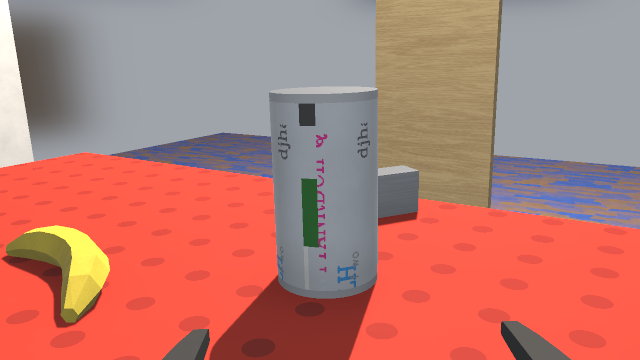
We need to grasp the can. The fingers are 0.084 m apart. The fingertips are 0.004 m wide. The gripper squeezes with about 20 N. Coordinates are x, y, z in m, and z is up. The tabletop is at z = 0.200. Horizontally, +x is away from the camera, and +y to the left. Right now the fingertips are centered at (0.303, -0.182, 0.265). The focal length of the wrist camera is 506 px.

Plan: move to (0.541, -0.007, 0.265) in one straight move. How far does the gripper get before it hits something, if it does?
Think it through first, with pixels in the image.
Path of the gripper's tip: (355, 330) to (100, 167)
Height above the table: 0.065 m to 0.065 m
Nothing is in the way.
Answer: All the way

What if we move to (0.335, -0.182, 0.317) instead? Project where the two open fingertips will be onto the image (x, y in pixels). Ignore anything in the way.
(217, 139) and (476, 133)

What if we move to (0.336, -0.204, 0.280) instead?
(289, 242) and (533, 236)

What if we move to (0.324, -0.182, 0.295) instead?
(216, 212) and (483, 205)
